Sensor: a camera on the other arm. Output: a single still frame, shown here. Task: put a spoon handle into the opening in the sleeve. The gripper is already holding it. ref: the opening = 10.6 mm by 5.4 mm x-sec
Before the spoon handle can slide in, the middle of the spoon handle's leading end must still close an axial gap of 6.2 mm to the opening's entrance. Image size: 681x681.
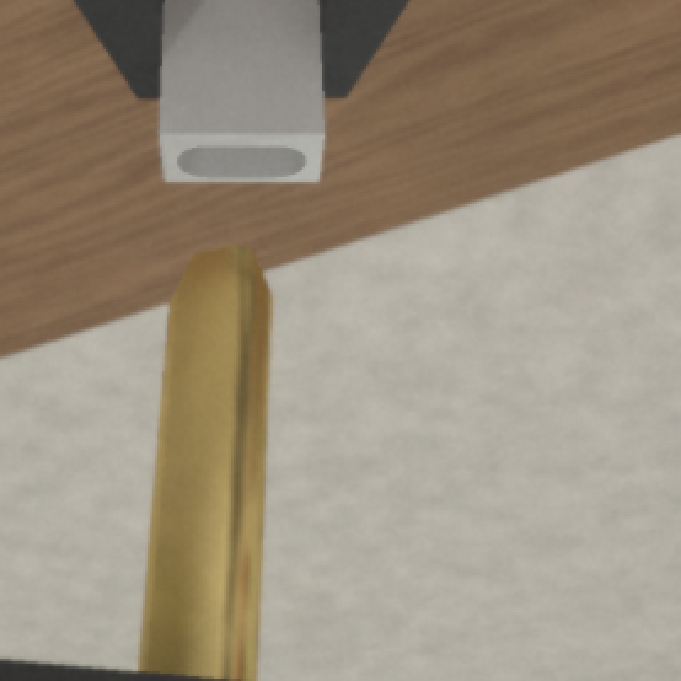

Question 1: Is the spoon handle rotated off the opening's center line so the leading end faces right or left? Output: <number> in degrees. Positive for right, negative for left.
3.0

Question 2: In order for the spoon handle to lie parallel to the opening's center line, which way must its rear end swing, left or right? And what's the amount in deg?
Right, 3.0°

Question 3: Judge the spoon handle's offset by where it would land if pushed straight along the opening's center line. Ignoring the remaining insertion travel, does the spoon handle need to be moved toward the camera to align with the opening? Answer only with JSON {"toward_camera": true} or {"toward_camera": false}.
{"toward_camera": true}

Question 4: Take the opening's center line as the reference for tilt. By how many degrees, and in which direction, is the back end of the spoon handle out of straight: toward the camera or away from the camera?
1.5°, away from the camera

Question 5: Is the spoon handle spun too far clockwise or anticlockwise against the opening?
anticlockwise

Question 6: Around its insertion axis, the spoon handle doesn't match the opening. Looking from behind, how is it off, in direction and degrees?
Counter-clockwise by 32.0°

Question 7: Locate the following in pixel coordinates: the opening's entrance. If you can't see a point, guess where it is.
[241, 162]

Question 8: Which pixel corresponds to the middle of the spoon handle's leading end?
[223, 254]

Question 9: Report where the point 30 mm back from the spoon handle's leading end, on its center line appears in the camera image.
[197, 653]

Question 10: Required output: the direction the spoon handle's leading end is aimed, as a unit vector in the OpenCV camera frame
[0.06, -0.86, 0.51]

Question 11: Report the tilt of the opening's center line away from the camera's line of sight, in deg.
61.1°

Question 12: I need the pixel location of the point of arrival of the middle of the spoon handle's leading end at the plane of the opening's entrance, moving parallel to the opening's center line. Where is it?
[223, 187]

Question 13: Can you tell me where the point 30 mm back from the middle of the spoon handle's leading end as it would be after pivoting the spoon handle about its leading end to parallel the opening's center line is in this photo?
[220, 652]

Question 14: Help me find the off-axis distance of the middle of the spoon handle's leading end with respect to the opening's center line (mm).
5 mm

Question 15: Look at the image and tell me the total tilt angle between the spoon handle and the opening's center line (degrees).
3.4°
